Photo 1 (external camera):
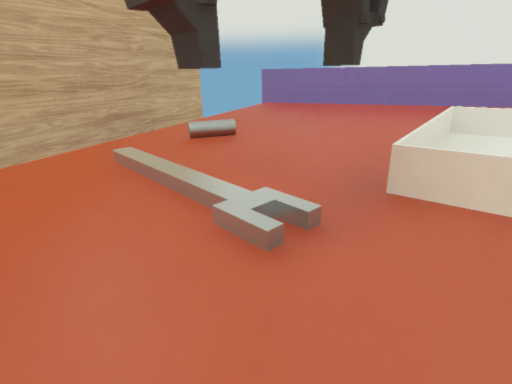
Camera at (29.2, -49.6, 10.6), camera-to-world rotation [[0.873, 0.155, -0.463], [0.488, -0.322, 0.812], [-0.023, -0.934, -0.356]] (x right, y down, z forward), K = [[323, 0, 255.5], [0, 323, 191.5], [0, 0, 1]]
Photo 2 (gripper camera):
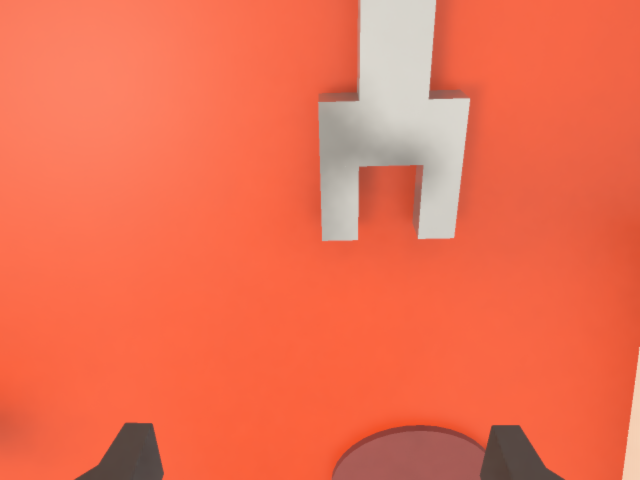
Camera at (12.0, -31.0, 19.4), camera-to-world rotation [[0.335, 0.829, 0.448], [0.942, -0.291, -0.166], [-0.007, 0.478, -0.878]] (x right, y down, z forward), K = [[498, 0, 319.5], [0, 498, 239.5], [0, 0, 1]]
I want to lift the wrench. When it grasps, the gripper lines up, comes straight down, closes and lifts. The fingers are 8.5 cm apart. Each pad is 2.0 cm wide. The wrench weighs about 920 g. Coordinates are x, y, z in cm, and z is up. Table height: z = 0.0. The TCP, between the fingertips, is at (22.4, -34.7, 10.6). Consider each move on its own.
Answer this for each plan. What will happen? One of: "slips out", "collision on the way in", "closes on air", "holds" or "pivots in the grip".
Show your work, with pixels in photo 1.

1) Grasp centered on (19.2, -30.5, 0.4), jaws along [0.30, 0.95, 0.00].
Open fingertips: (220, 236) and (303, 200)
Their height above the table: 0.4 cm
Way in: clear.
The fingers overlap it by 1.1 cm from their tips.
Width at the pads: 5.3 cm
Once gripped, the pads press on it head-on.
Weight: about 920 g
Center of mass: (188, 181), 10.1 cm horizontally from the middle of where it's gripped
That's more twist than the pads can resist.
Answer: pivots in the grip

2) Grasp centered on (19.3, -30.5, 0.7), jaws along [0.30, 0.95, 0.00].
Open fingertips: (222, 233) and (305, 197)
Their height above the table: 0.7 cm
Way in: clear.
The fingers overlap it by 0.8 cm from their tips.
Width at the pads: 5.3 cm
Once gripped, the pads press on it head-on.
Weight: about 920 g
Center of mass: (188, 181), 10.2 cm horizontally from the middle of where it's gripped
That's more twist than the pads can resist.
Answer: pivots in the grip

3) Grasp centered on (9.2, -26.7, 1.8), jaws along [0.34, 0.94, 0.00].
Open fingertips: (149, 178) and (227, 160)
Their height above the table: 1.8 cm
Way in: clear.
Between the pads: nothing. They close 0.3 cm short of it.
Answer: closes on air

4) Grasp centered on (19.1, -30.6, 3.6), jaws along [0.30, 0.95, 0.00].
Open fingertips: (214, 190) and (302, 162)
Their height above the table: 3.6 cm
Way in: clear.
Between the pads: nothing. They close 2.2 cm short of it.
Answer: closes on air

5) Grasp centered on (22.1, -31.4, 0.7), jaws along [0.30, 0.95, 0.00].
Open fingertips: (251, 248) and (335, 206)
Their height above the table: 0.7 cm
Way in: clear.
The fingers overlap it by 0.7 cm from their tips.
Width at the pads: 5.3 cm
Once gripped, the pads press on it head-on.
Weight: about 920 g
Center of mass: (188, 181), 13.0 cm horizontally from the middle of where it's gripped
That's more twist than the pads can resist.
Answer: pivots in the grip

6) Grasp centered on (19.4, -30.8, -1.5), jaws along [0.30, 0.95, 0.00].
Open fingertips: (221, 263) and (303, 222)
Their height above the table: -1.5 cm
Way in: a finger hits the table at (202, 243).
Answer: collision on the way in
